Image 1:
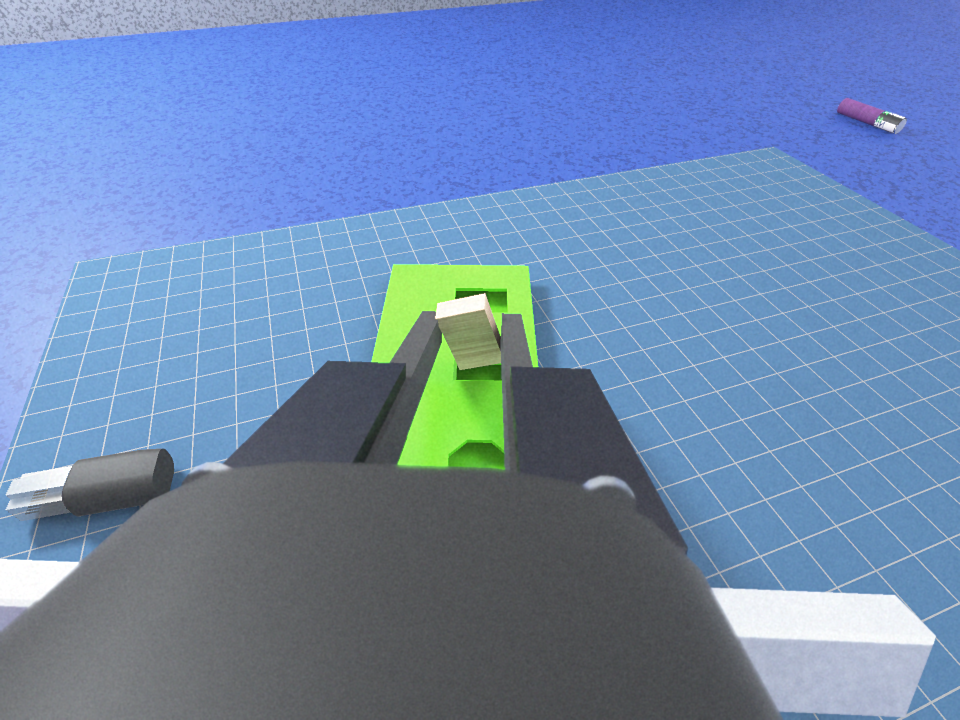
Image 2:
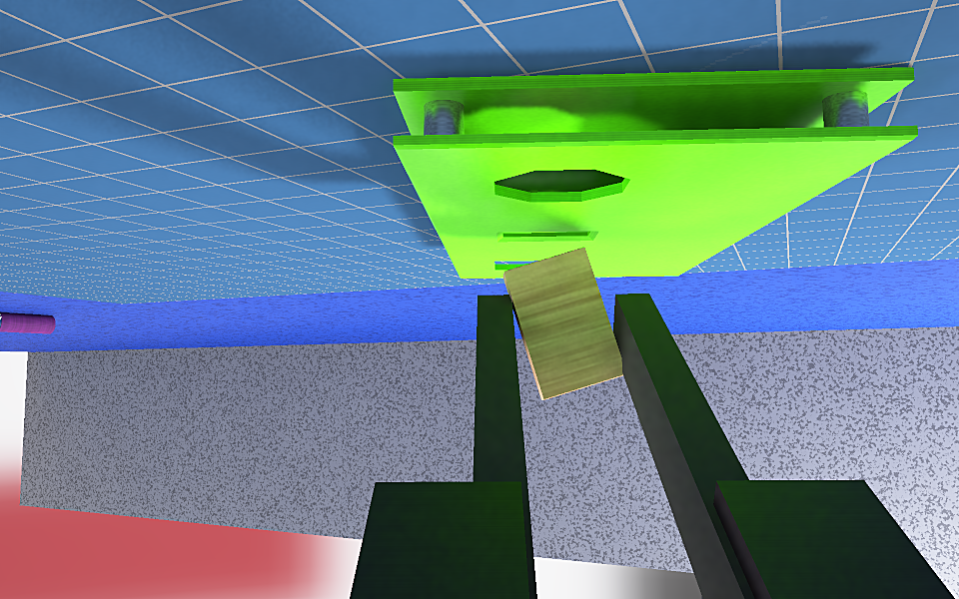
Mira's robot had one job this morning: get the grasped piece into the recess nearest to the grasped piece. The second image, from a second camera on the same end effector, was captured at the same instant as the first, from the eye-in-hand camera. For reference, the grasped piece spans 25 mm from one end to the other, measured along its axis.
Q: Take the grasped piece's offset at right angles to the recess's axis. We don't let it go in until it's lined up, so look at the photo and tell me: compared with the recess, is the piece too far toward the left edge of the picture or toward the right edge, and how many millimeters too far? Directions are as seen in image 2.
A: Toward the left edge, 0.8 mm

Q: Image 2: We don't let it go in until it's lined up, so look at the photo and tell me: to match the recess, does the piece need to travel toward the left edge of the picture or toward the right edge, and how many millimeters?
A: Toward the right edge, 0.8 mm

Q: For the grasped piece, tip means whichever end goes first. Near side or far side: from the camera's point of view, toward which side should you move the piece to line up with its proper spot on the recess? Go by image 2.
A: Near side

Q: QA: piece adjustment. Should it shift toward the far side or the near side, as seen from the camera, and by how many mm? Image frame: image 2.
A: Near side, 0.9 mm

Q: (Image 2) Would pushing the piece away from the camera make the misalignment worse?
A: Yes

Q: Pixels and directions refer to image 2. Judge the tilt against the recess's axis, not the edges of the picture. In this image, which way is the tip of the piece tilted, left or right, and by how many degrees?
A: Left, 17 degrees

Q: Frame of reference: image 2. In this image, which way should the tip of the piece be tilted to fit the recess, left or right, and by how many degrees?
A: Right, 17 degrees

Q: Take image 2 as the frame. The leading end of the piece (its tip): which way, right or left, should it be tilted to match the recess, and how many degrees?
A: Right, 17°
